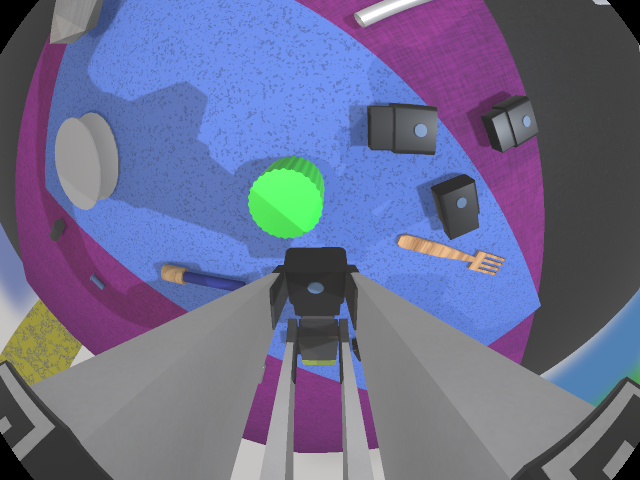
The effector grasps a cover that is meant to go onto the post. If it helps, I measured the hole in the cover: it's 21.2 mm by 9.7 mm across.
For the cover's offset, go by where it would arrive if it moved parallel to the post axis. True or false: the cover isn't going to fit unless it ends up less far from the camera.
False
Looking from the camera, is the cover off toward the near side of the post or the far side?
Near side
